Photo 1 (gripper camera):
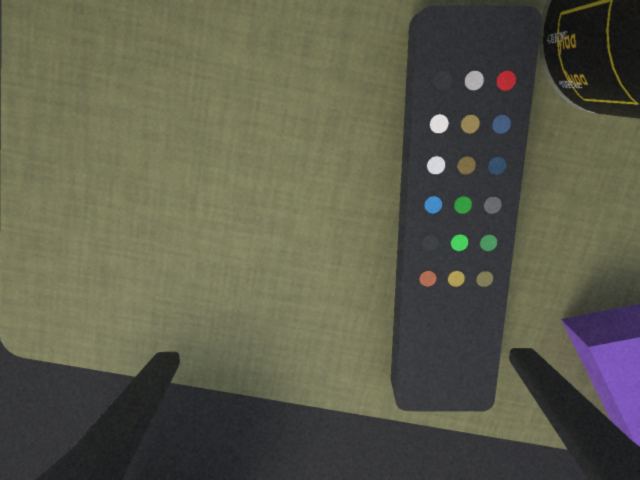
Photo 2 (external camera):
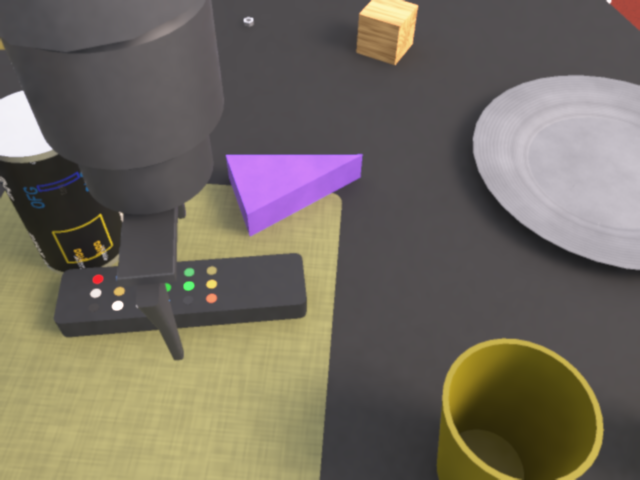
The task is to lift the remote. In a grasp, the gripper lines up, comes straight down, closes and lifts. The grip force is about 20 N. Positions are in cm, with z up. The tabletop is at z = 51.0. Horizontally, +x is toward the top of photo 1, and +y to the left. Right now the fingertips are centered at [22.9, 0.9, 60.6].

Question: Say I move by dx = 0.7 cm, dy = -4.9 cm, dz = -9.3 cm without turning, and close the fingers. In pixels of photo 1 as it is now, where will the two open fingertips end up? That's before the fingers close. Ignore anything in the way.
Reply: [344, 234] and [548, 231]

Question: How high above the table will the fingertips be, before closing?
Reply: 0.3 cm

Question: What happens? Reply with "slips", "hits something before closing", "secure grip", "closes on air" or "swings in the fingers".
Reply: secure grip

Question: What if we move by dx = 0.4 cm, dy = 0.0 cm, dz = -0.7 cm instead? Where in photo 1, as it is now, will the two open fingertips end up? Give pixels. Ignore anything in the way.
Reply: [184, 333] and [502, 330]

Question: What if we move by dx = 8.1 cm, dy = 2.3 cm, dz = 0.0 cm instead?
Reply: [47, 40] and [445, 34]

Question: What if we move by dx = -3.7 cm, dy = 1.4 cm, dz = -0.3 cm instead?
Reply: [145, 463] and [445, 460]

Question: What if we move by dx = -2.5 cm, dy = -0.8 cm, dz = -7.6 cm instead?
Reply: [250, 318] and [459, 315]
